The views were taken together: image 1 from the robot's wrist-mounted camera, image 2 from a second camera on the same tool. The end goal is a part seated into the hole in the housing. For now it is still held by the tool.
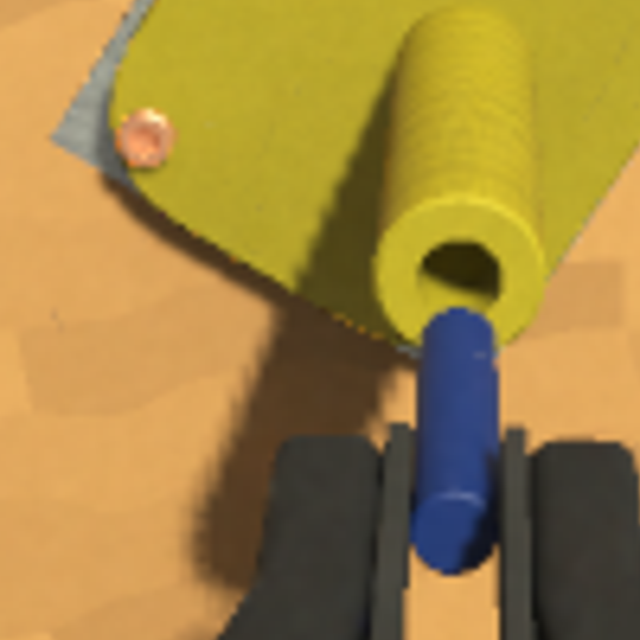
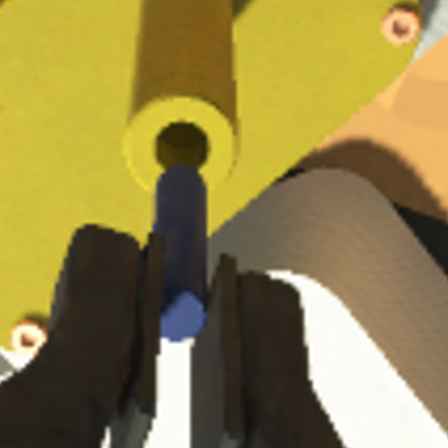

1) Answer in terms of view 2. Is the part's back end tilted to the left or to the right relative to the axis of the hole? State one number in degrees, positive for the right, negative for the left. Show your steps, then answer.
Leading end at [181, 188]
20 mm back along its center line: [178, 277]
If it were straight, that would be at [178, 277]
The difference has a component of 0.4 px to the left
At about 11.33 px/mm, that's 0.4 / 11.33 = 0.0 mm
Its back end leans asin(0.0 / 20) = 0° that way
Answer: 0
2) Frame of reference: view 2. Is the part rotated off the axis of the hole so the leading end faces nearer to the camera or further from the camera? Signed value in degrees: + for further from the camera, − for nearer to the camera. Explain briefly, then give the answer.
If it were straight, the part would be seen about 23° from end-on
It's seen about 22° from end-on
Its back end leans 23 - 22 = 1° nearer to the camera, so its leading end points further from the camera
Answer: 1
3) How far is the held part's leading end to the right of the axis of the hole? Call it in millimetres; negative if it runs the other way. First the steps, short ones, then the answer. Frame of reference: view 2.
Leading end at [181, 188], hole at [181, 148]
Gap along the axis ≈ 10.9 mm
Pushed straight in, it lands at [182, 147]
Its miss has a component of 0.1 px to the right
Scale that way ≈ 9.6 px/mm
Offset = 0.1 / 9.6 = 0.0 mm
Answer: 0.0
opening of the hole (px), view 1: [459, 279]
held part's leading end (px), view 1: [458, 342]
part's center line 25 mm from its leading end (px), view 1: [454, 515]
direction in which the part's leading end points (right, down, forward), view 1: [-0.01, -0.19, 0.98]
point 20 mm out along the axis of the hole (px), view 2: [179, 227]
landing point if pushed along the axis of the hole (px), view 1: [459, 280]
